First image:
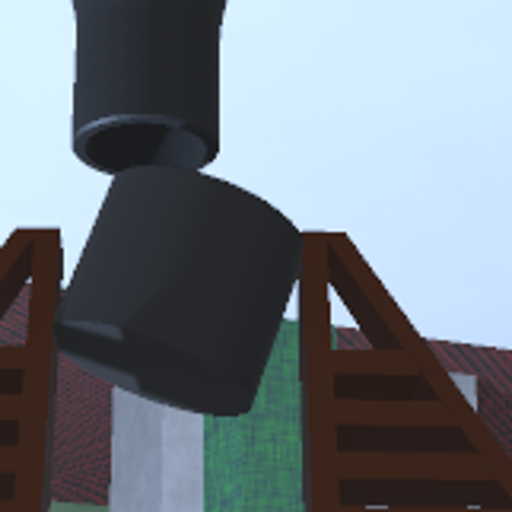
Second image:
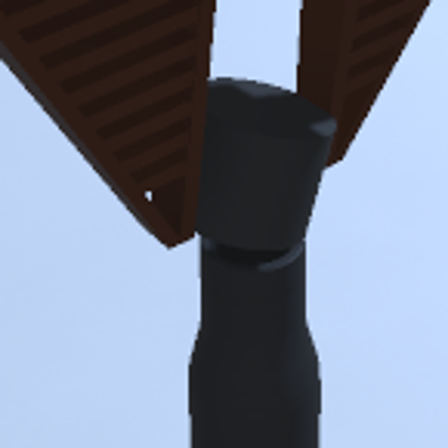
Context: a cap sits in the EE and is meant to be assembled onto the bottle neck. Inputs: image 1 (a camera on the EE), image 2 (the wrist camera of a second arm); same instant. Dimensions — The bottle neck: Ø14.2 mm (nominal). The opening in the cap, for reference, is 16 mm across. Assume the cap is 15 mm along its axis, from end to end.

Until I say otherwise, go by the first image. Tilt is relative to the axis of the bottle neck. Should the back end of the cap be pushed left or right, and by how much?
Right, 19°
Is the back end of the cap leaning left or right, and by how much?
Left, 19°
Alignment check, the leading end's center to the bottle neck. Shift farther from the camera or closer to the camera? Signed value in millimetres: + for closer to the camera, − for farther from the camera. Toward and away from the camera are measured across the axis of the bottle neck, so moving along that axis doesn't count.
-3.8
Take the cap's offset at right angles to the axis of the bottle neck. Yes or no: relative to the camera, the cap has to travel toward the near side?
No
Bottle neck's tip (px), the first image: (145, 150)
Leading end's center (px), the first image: (208, 217)
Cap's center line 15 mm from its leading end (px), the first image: (150, 367)
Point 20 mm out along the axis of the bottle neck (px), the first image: (140, 351)
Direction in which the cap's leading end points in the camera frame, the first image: [0.34, -0.86, 0.37]
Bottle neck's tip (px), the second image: (251, 238)
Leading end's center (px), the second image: (235, 217)
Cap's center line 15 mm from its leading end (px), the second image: (263, 110)
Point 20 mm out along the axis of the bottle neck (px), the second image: (249, 112)
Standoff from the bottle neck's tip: 8.4 mm
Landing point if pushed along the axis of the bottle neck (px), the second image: (236, 269)
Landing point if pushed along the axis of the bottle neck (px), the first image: (208, 133)
